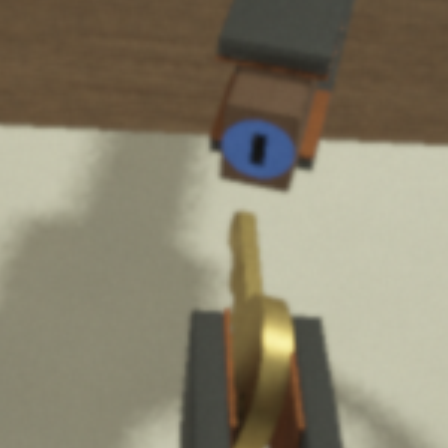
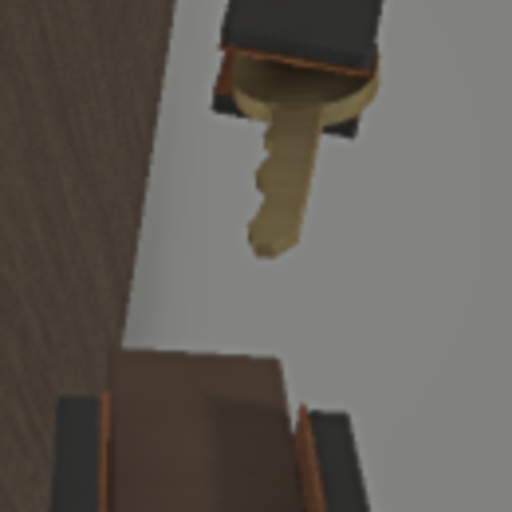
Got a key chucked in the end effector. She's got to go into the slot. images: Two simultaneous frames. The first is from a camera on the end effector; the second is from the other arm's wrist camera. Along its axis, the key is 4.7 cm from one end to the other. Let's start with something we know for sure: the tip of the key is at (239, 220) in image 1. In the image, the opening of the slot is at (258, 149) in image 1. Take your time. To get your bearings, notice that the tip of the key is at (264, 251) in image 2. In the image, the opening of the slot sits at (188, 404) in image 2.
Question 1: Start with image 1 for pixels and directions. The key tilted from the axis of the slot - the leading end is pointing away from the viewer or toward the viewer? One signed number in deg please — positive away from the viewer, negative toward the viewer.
14

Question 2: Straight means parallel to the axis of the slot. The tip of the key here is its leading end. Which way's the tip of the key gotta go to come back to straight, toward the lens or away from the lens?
Toward

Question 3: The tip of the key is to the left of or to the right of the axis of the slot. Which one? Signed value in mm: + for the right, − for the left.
0.5
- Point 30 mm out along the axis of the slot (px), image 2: (177, 254)

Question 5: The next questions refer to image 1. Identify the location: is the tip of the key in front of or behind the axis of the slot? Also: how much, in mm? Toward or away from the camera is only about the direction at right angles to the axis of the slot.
In front, 10.6 mm

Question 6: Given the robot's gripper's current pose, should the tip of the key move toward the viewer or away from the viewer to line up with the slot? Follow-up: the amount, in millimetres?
Away, 10.6 mm
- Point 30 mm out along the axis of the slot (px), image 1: (222, 267)

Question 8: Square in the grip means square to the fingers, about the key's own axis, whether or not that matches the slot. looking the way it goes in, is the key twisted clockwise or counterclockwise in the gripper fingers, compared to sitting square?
clockwise

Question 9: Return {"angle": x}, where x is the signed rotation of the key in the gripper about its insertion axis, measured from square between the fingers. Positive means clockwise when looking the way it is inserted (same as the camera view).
{"angle": 12}
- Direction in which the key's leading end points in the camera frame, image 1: [-0.03, -0.49, 0.87]
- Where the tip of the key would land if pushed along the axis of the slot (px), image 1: (274, 106)
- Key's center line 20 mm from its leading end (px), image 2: (288, 148)
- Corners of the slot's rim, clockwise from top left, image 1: (252, 131), (268, 135), (264, 166), (248, 163)
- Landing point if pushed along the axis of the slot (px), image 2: (288, 396)

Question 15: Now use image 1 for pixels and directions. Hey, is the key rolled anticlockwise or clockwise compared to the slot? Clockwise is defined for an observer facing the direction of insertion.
Clockwise

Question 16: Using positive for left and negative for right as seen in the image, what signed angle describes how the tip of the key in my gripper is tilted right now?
11°

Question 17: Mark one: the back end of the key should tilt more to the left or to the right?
left
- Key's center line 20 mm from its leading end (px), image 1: (245, 297)

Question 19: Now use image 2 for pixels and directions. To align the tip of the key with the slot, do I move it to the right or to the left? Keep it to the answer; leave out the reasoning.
Left

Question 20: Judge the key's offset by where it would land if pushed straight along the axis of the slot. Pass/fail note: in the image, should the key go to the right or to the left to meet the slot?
To the left
